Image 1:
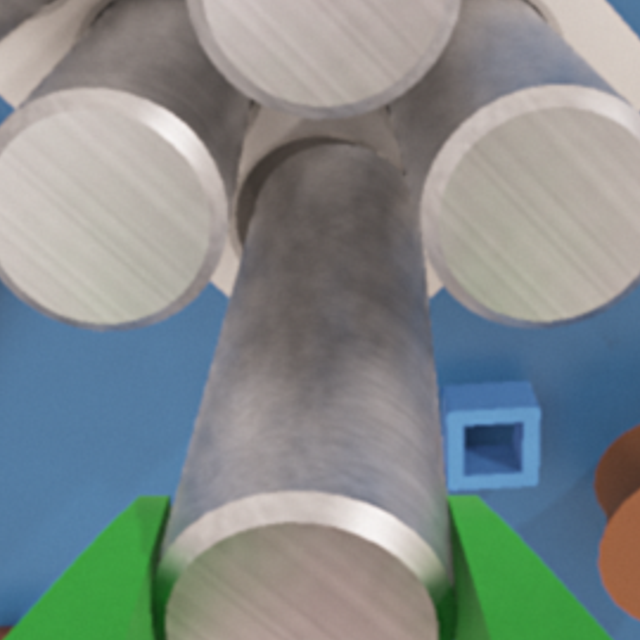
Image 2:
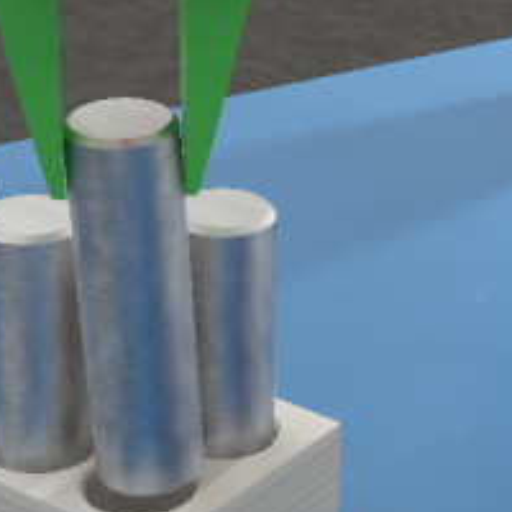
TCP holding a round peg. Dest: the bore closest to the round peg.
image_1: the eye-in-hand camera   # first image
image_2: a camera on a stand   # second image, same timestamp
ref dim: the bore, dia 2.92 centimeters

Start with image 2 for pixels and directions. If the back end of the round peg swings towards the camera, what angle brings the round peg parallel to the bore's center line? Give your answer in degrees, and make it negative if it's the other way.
-1.5

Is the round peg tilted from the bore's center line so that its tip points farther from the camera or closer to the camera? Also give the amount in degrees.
Farther, 1.5°

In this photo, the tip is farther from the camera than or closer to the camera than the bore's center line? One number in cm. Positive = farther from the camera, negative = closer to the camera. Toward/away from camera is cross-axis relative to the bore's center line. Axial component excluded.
+0.12

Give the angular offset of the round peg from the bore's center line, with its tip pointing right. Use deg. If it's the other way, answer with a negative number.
+3.0
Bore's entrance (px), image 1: (319, 221)
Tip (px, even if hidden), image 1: (337, 221)
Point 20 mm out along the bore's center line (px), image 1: (320, 264)
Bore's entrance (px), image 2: (139, 483)
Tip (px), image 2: (150, 470)
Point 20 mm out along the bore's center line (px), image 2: (138, 420)
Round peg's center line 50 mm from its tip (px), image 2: (136, 309)
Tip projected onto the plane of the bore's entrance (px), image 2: (151, 480)
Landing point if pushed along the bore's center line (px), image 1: (337, 215)

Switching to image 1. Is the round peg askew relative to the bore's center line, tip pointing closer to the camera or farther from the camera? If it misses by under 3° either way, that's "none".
none
